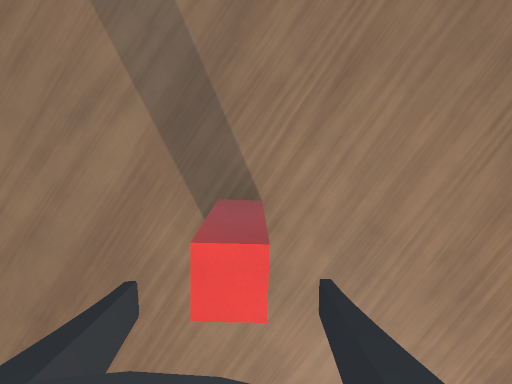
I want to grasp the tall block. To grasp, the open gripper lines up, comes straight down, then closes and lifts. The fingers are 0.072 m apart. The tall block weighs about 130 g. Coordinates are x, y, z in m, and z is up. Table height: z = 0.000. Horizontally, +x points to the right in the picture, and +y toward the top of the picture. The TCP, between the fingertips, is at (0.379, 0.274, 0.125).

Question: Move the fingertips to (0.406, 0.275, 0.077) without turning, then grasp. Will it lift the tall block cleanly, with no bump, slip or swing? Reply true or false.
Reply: false

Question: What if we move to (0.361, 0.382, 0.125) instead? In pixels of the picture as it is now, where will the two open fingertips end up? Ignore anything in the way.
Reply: (70, 5) and (278, 4)

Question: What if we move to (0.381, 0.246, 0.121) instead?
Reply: (150, 356) and (320, 354)

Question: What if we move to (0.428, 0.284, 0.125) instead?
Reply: (261, 273) and (442, 271)

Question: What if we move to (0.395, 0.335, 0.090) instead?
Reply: (192, 142) and (341, 141)

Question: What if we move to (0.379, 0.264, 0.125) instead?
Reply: (139, 322) and (318, 319)

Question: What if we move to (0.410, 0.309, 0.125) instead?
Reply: (215, 212) and (403, 210)

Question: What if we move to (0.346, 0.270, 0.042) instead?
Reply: (134, 244) and (243, 242)
